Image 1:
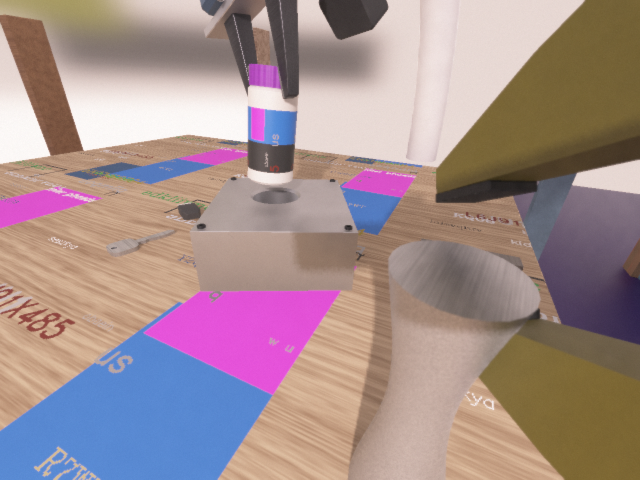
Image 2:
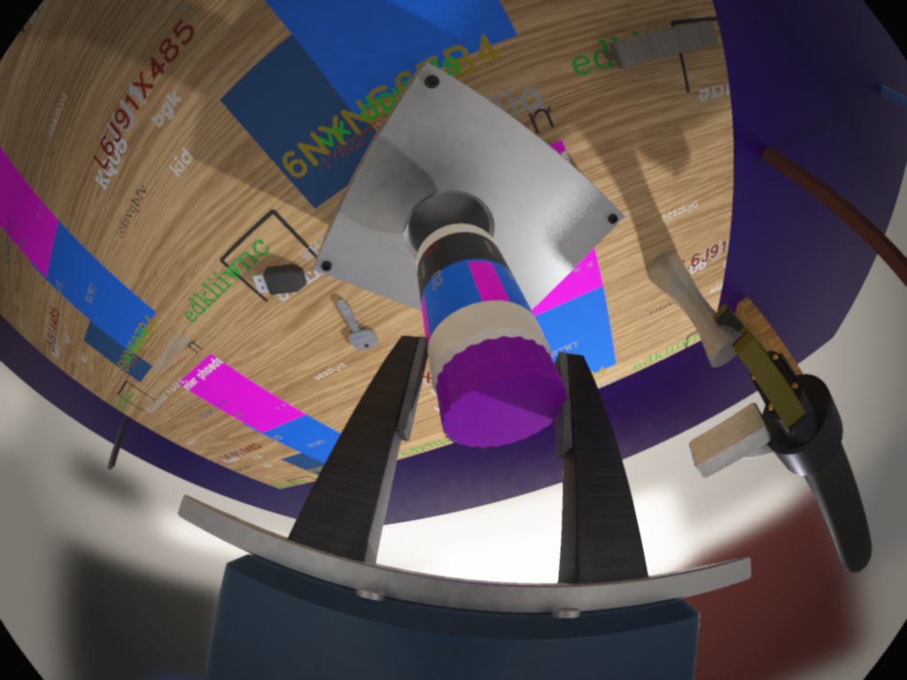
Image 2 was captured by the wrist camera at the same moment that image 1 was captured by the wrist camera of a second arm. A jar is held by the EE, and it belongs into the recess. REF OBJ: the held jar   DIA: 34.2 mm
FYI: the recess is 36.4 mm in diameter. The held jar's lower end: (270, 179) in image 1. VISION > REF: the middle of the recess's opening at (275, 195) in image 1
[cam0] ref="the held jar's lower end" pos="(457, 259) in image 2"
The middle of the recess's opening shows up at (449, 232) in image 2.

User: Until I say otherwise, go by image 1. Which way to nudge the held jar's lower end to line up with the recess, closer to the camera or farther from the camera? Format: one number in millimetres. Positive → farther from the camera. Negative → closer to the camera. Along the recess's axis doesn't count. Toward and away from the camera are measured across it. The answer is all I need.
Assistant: 3.7
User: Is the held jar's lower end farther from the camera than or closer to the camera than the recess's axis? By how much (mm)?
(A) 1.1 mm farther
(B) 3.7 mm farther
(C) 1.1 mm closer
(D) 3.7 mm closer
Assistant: D
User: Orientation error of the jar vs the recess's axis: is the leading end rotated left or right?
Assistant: Left
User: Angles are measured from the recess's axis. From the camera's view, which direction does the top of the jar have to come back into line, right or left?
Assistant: Left
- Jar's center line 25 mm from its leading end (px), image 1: (271, 146)
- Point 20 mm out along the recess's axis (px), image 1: (274, 170)
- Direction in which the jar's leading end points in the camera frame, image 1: [-0.11, 0.89, 0.45]
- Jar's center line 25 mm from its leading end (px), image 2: (468, 294)
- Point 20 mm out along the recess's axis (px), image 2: (455, 257)
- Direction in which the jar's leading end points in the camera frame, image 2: [-0.15, -0.69, 0.71]
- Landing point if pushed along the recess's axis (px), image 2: (452, 241)
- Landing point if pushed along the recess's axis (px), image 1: (271, 196)
